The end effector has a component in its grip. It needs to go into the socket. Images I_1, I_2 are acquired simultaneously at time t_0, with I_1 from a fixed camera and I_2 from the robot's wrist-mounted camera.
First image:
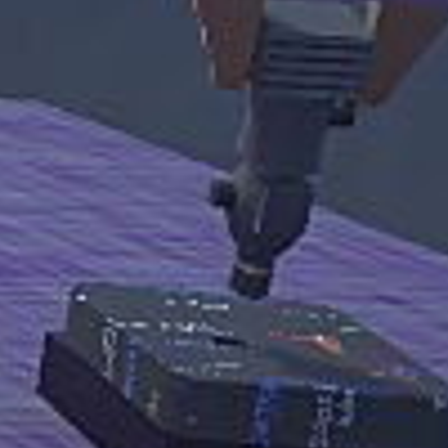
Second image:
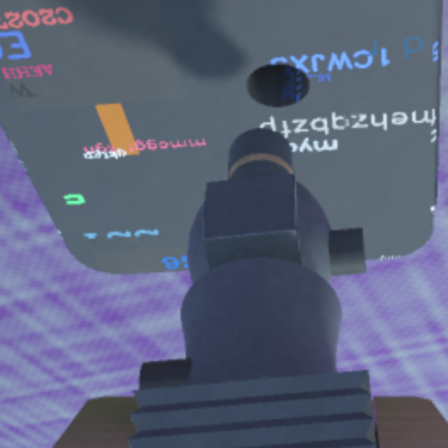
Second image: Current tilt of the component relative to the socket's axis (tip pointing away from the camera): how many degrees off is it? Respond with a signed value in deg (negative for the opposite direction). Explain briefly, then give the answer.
If it were straight, the component would be seen about 52° from end-on
It's seen about 36° from end-on
Its tail end leans 52 - 36 = 16° towards the camera, so its tip points away from the camera
Answer: +16

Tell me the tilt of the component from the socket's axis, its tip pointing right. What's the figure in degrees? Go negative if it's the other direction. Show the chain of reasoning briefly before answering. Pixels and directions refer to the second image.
Tip at (260, 153)
30 mm back along its center line: (261, 330)
If it were straight, that would be at (256, 377)
The difference has a component of 4.1 px right
At about 9.63 px/mm, that's 4.1 / 9.63 = 0.4 mm
Its tail end leans asin(0.4 / 30) = 1° that way, so its tip points left
Answer: -1

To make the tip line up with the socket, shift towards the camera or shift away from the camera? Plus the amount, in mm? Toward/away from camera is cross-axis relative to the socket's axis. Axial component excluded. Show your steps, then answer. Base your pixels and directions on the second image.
The second image: tip at (260, 153), socket at (277, 85)
The first image: tip at (248, 289), socket at (229, 342)
Let g be the gap along the axis, d the offset away from the second image's camera, and s the offset to the right in the second image
s ≈ -2.0 mm
In the second image it looks 7.9 mm out along the axis: 0.75 g + 0.66 d + 0.01 s = 7.9
In the first image it looks 10.3 mm out along the axis: 0.98 g + 0.2 d - 0.05 s = 10.3
Solving: g = 10.4 mm, d = 0.2 mm
Answer: towards, 0.2 mm
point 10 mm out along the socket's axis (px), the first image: (238, 290)
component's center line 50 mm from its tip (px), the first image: (304, 47)
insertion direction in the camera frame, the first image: [-0.15, 0.98, 0.12]
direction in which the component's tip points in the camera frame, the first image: [-0.16, 0.91, 0.39]
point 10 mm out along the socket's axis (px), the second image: (277, 149)
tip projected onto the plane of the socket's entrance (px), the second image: (262, 87)
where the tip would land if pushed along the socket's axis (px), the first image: (239, 343)

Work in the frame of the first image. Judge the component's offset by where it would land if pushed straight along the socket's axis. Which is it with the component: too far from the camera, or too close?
Too far from the camera, 0.8 mm.

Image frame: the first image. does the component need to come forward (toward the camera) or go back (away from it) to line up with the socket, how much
forward, 0.8 mm
